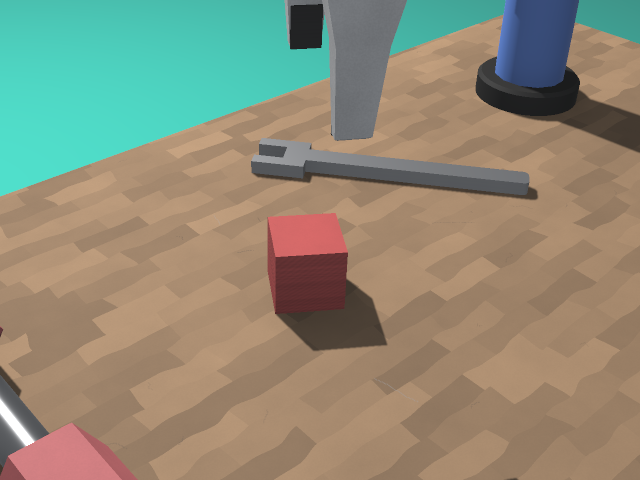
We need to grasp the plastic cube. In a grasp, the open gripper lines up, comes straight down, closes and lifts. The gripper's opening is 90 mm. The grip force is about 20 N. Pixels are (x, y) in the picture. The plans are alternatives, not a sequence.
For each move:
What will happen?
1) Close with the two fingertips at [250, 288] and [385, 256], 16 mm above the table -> It's held firmly, and lifts cleanly.
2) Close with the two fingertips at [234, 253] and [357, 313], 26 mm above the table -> It slips out as the fingers close.
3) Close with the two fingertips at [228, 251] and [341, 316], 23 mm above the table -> It slips out as the fingers close.
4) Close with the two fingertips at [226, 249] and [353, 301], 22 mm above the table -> It slips out as the fingers close.
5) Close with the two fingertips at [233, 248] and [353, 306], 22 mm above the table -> It slips out as the fingers close.
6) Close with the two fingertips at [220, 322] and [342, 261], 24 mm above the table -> A finger hits the plastic cube on the way in.
